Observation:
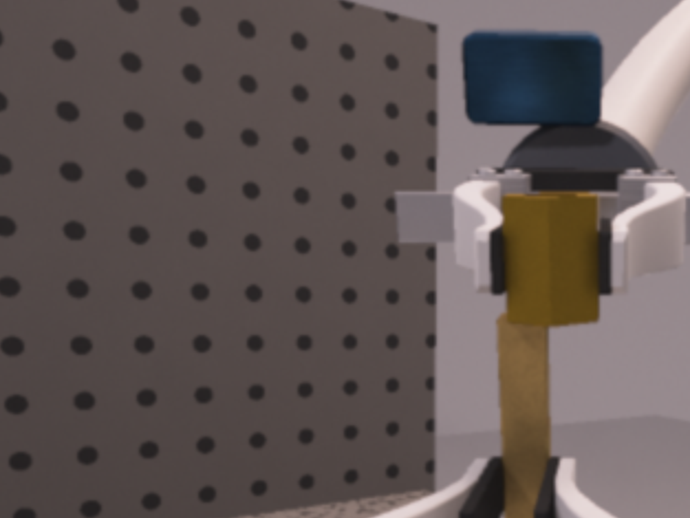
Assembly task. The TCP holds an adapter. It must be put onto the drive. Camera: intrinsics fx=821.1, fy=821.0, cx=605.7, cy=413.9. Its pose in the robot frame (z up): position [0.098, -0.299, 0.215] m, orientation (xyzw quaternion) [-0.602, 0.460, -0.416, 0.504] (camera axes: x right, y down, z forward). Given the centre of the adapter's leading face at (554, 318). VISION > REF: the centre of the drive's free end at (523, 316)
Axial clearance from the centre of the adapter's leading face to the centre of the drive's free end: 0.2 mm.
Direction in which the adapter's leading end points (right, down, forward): [0.01, 0.96, 0.29]
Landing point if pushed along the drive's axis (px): (554, 319)
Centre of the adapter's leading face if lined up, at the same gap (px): (522, 315)
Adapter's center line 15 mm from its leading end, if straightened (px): (553, 239)
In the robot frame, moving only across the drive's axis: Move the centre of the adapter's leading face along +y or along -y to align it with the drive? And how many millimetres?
6.9 mm +y
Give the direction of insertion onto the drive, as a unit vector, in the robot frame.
[0.16, 0.00, -0.99]
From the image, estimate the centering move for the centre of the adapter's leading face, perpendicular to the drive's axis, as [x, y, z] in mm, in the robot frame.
[1.3, 6.9, 0.2]
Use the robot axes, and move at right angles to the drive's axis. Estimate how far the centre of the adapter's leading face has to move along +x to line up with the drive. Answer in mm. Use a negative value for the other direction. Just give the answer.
+1.3
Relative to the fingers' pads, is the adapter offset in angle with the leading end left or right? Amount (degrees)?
1 degree right
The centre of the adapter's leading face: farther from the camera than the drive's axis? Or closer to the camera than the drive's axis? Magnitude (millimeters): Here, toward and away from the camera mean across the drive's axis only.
Can't tell exactly from this view: somewhere between 6.0 mm closer and 5.0 mm farther. I'd look again from closer, or from another side.
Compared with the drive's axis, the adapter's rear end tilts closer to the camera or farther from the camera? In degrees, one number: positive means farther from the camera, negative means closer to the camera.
0
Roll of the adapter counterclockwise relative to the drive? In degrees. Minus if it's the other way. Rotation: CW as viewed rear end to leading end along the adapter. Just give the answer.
0
